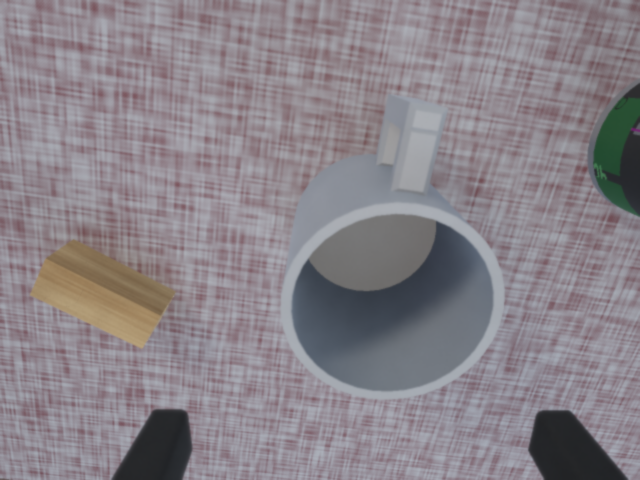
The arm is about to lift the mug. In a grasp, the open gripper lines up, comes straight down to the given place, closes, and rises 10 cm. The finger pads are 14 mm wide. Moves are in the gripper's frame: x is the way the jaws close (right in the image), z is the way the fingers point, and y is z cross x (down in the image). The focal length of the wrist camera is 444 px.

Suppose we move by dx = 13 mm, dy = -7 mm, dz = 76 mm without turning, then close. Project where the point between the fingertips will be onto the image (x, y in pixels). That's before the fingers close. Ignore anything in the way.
(378, 270)

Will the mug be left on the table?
No.
